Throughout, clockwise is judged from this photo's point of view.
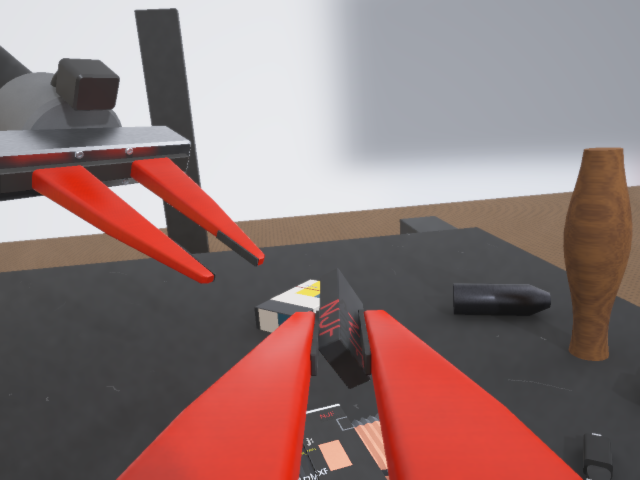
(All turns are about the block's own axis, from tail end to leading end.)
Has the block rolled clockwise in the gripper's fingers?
No
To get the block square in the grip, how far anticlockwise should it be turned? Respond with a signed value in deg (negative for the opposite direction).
-29
